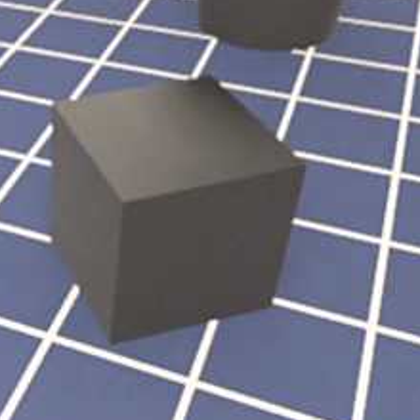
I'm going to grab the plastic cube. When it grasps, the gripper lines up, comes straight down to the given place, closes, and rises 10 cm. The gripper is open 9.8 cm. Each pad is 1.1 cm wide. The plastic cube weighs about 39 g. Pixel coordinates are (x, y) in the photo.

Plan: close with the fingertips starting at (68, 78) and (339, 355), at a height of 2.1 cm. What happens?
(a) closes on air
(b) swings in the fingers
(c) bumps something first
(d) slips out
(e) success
e
